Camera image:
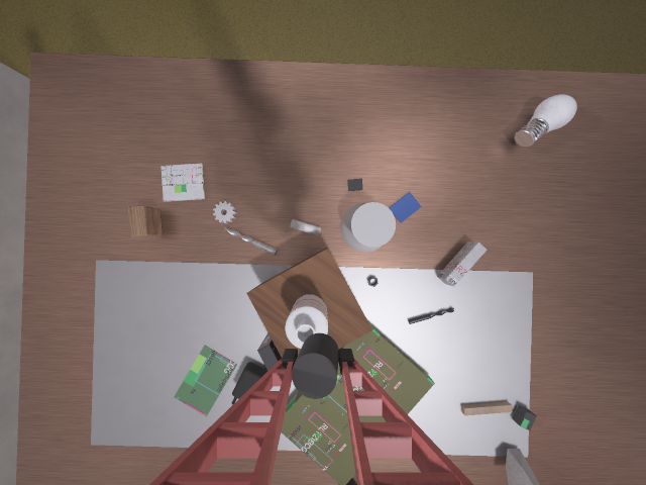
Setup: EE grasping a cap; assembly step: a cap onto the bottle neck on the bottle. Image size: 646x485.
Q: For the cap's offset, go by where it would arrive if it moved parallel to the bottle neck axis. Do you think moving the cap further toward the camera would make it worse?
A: Yes
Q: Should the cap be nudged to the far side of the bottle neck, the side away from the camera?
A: Yes
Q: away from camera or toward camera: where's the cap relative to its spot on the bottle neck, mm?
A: toward camera, 14 mm
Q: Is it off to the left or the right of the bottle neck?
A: right
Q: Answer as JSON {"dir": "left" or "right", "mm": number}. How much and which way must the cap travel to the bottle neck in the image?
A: {"dir": "left", "mm": 12}
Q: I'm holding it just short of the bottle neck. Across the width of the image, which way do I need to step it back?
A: To the left.
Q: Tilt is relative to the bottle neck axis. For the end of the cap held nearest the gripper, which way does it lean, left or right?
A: left
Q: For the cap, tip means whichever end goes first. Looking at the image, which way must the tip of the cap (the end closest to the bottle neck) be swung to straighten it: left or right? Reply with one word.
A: left
